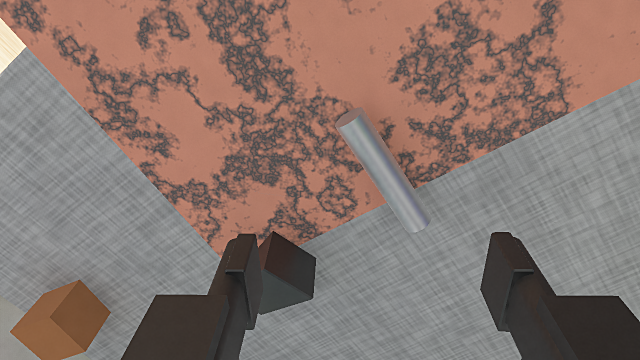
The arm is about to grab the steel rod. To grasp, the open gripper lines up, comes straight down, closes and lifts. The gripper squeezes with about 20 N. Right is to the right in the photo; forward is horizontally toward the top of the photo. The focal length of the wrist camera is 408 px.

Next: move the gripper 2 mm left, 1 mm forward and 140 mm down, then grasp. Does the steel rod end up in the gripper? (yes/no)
no

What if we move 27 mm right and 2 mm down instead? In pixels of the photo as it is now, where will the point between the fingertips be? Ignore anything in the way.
[448, 260]

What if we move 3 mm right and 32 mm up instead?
[390, 336]

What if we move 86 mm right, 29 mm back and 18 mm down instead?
[571, 294]

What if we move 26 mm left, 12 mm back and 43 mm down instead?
[306, 218]

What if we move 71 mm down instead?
[361, 170]

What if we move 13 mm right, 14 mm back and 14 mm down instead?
[399, 267]

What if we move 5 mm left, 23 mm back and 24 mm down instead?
[352, 267]

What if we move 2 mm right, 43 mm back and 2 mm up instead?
[370, 351]
